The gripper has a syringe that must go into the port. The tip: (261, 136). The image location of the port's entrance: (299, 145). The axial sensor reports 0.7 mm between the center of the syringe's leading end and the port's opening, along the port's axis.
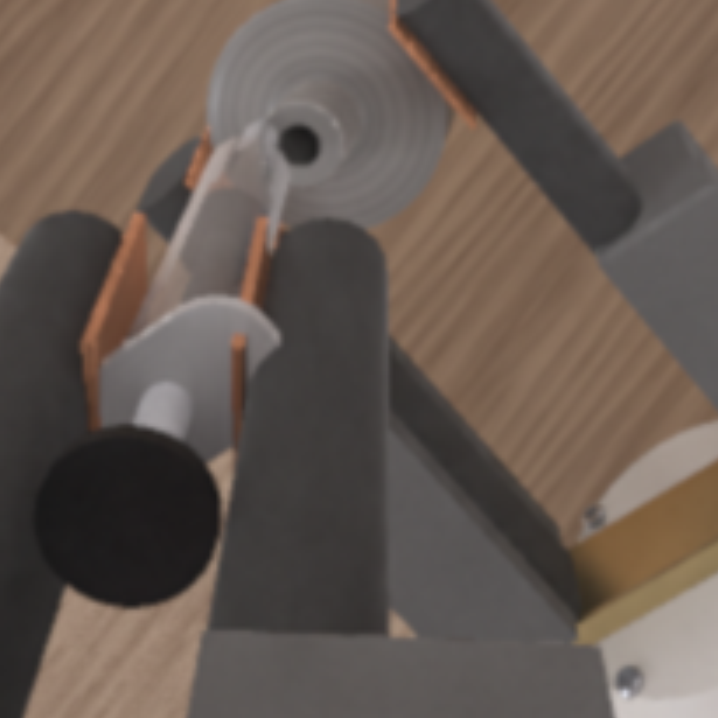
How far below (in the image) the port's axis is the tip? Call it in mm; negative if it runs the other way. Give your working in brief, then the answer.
Tip at (261, 136), port at (299, 145)
Gap along the axis ≈ 0.7 mm
Pushed straight in, it lands at (262, 135)
Its miss has a component of 8.6 px up in the image
Scale that way ≈ 6.88 px/mm
Offset = 8.6 / 6.88 = 1.2 mm
=> -1.2

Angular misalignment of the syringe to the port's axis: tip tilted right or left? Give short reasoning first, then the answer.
Tip at (261, 136)
50 mm back along its center line: (210, 282)
If it were straight, that would be at (140, 259)
The difference has a component of 68.3 px right
At about 9.62 px/mm, that's 68.3 / 9.62 = 7.1 mm
Its back end leans asin(7.1 / 50) = 8° that way, so its tip points left
=> Left

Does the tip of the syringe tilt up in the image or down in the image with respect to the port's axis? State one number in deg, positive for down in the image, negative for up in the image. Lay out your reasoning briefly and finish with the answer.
Tip at (261, 136)
50 mm back along its center line: (210, 282)
If it were straight, that would be at (140, 259)
The difference has a component of 19.9 px down in the image
At about 9.67 px/mm, that's 19.9 / 9.67 = 2.1 mm
Its back end leans asin(2.1 / 50) = 2° that way, so its tip points up in the image
=> -2
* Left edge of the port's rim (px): (278, 144)
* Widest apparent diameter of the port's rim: 44 px
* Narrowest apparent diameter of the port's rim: 42 px
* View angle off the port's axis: 19°
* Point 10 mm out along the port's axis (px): (283, 164)
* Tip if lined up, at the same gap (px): (298, 146)
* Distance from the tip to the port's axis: 5.6 mm
